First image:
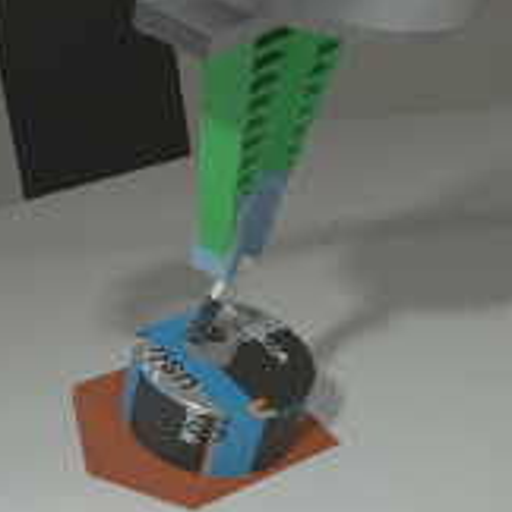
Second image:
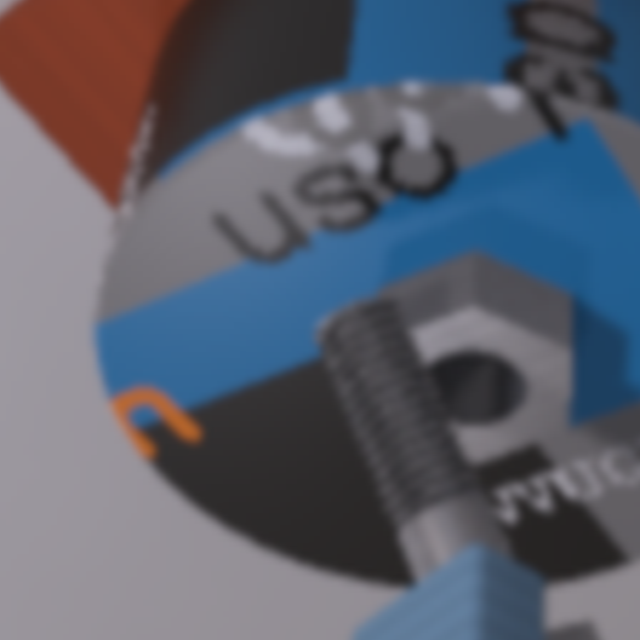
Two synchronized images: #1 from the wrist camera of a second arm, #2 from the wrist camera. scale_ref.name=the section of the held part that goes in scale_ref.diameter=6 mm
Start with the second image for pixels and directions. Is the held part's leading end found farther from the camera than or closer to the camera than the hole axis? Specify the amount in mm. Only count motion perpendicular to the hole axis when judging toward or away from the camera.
Closer, 7.5 mm
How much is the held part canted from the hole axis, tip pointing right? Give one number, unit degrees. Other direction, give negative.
-27
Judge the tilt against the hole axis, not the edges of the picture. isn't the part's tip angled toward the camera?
yes
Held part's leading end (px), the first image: (190, 344)
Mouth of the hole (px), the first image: (214, 334)
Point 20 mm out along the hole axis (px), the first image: (229, 274)
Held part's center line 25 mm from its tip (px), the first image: (236, 261)
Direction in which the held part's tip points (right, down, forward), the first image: [-0.49, 0.87, 0.06]
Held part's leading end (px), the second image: (355, 317)
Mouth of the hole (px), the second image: (472, 389)
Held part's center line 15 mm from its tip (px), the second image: (449, 532)
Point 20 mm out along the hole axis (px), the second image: (462, 634)
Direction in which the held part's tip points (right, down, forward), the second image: [-0.41, -0.87, 0.28]
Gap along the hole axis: 1.7 mm
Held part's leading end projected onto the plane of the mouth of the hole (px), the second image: (357, 298)
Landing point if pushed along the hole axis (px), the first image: (189, 349)
